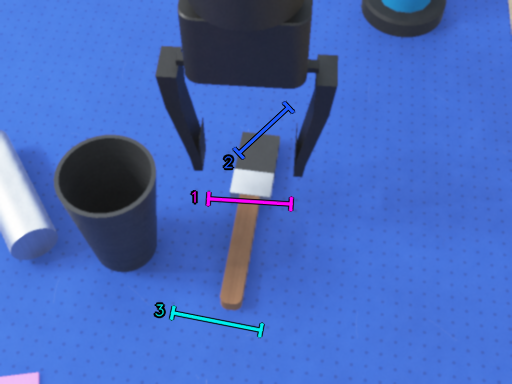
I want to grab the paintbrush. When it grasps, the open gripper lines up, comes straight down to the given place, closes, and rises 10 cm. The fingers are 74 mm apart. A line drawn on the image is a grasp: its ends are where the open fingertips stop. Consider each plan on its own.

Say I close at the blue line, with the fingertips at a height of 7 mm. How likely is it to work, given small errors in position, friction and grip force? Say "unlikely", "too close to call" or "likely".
unlikely

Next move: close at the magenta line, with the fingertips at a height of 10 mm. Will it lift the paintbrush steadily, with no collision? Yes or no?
Yes
